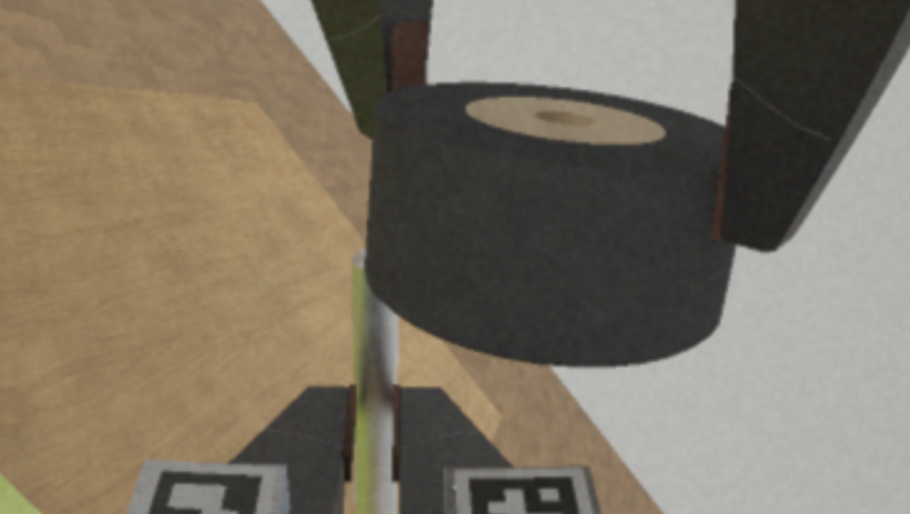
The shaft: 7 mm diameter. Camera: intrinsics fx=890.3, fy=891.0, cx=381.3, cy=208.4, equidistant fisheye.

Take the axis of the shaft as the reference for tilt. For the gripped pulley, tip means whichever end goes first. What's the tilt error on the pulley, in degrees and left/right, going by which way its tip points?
4° left

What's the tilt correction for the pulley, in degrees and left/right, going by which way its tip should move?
4° right

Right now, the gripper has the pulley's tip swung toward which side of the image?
Left

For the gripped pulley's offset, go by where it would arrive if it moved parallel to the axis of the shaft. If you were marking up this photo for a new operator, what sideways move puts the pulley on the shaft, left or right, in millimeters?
Left, 24 mm

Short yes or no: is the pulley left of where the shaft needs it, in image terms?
No

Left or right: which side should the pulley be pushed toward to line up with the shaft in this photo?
left

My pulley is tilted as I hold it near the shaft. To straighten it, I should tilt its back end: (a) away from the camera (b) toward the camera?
b

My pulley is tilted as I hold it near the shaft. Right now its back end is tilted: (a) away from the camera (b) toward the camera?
a

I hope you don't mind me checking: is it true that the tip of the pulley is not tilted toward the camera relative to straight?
No

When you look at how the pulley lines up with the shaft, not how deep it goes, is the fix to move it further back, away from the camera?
Yes
